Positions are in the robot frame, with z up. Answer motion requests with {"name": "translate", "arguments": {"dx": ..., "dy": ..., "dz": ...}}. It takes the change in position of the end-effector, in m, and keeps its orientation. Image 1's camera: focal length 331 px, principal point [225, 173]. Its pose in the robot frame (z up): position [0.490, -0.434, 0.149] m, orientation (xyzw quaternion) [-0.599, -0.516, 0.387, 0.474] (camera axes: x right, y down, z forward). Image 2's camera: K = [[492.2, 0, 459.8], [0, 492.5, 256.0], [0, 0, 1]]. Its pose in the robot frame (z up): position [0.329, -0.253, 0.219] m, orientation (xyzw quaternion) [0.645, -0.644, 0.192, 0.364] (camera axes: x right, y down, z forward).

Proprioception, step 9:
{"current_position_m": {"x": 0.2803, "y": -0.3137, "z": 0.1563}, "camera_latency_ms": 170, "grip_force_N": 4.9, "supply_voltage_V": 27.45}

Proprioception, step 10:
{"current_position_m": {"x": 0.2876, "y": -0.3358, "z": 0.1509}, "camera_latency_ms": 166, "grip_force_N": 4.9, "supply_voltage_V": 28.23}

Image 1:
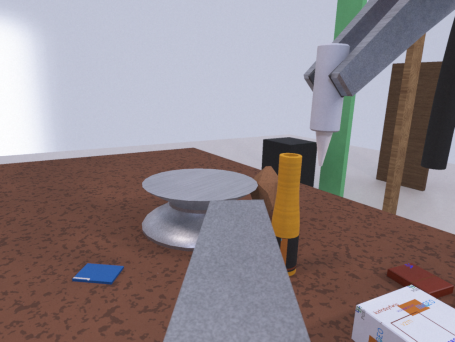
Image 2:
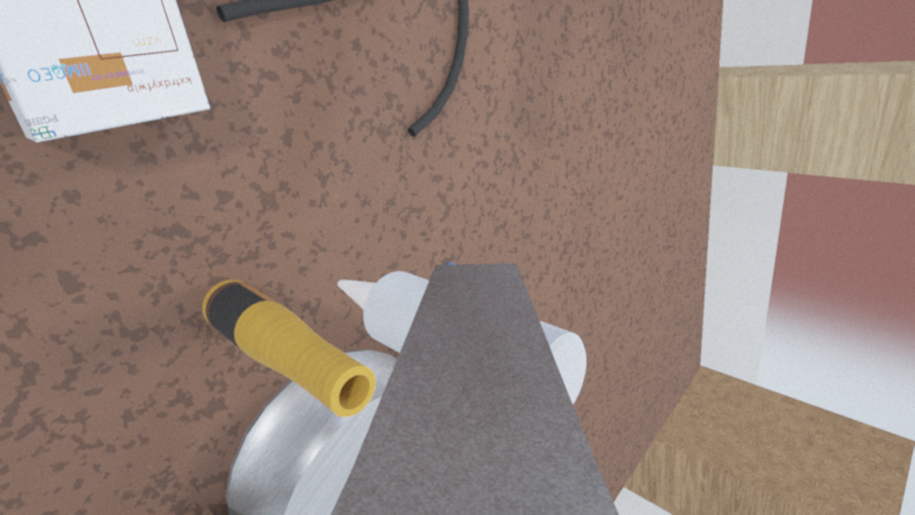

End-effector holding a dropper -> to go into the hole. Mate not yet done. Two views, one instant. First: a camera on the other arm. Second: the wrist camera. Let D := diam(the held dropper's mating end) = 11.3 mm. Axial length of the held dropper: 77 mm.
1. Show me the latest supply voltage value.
28.23 V

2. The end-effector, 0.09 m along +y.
{"name": "translate", "arguments": {"dx": 0.0000, "dy": 0.0900, "dz": 0.0000}}

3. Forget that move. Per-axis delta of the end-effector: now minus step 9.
{"x": 0.0073, "y": -0.0221, "z": -0.0054}

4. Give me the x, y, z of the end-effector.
{"x": 0.2876, "y": -0.3358, "z": 0.1509}

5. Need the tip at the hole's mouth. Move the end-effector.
{"name": "translate", "arguments": {"dx": -0.0376, "dy": -0.0070, "dz": -0.0002}}
